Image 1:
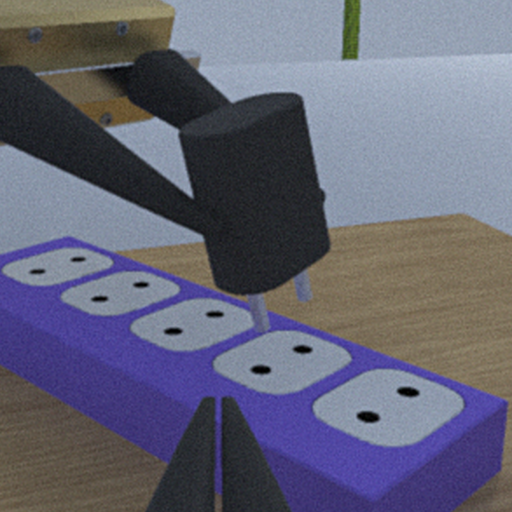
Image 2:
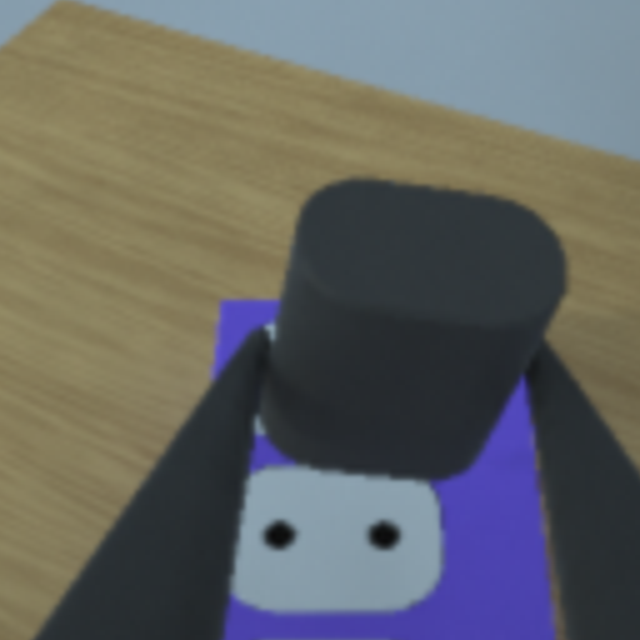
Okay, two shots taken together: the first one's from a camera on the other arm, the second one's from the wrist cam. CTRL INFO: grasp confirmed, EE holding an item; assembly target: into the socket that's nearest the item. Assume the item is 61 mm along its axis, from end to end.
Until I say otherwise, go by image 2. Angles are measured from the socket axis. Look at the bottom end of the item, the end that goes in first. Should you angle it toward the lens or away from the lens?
toward
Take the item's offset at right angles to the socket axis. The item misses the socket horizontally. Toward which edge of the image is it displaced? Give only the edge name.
right
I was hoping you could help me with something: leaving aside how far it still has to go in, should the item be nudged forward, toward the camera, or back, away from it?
forward
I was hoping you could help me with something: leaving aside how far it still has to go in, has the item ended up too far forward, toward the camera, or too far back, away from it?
back
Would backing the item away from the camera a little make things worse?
Yes
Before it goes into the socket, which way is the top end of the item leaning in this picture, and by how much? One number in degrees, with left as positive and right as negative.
-10.8°
